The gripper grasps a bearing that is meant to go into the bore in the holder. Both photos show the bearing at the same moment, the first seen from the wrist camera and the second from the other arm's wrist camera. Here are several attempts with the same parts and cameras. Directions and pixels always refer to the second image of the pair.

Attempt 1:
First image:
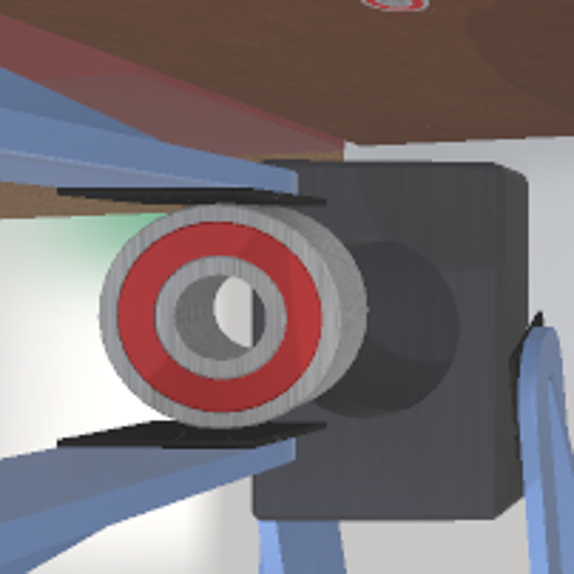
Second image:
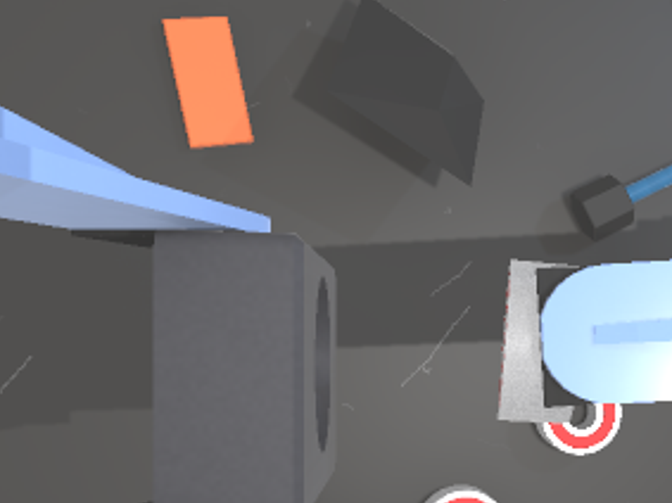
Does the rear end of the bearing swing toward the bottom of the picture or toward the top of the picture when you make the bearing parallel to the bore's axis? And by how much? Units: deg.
Up, 4°
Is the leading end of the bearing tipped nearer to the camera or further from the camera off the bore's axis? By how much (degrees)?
Further, 4°
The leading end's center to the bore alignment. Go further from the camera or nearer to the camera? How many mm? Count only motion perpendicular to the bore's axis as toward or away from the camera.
Nearer, 3.7 mm
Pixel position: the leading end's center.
[504, 339]
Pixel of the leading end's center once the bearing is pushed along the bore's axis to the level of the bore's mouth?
[325, 339]
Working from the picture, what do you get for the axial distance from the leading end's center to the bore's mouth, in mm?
28.2 mm

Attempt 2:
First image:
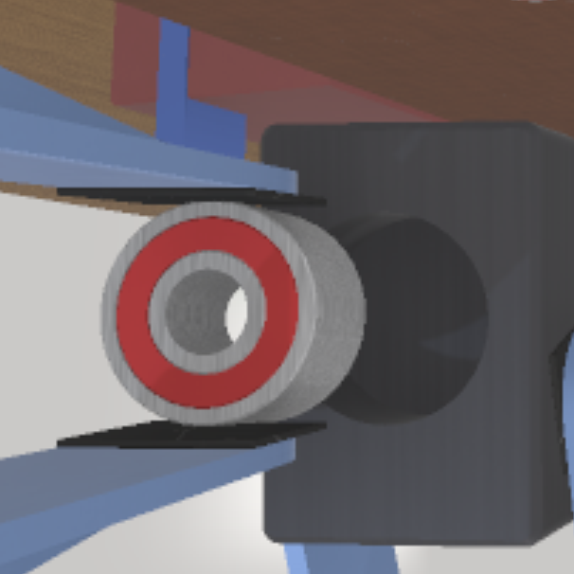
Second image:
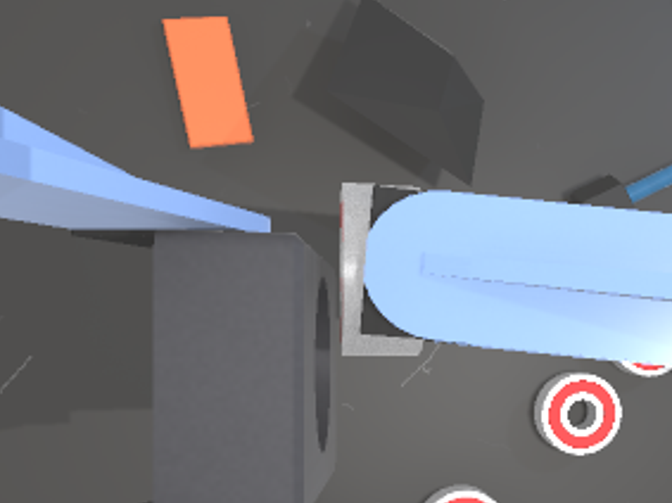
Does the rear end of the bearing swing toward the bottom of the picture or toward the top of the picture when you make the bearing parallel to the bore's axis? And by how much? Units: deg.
0°
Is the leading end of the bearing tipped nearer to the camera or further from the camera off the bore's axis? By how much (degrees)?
Nearer, 5°
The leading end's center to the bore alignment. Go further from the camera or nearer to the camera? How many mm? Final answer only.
Nearer, 0.7 mm
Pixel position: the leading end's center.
[341, 269]
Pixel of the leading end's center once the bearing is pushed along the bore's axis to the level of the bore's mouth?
[323, 269]
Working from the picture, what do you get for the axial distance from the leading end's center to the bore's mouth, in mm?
2.6 mm

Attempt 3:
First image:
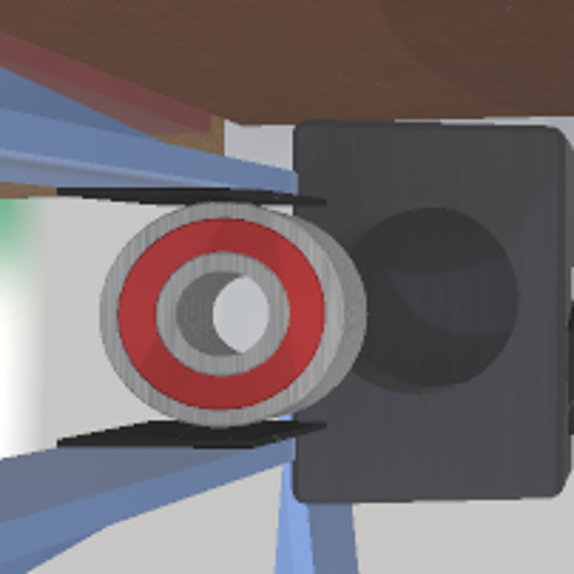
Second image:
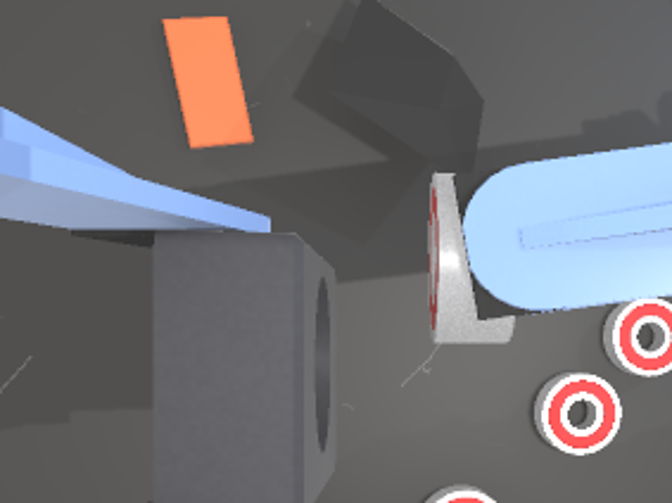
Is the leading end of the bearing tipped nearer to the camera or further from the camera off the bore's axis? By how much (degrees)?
Nearer, 2°
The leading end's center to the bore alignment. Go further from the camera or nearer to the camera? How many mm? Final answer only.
Further, 1.2 mm
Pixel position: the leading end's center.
[433, 258]
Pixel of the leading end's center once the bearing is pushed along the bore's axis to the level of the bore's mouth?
[322, 255]
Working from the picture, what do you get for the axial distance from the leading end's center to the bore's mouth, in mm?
16.6 mm
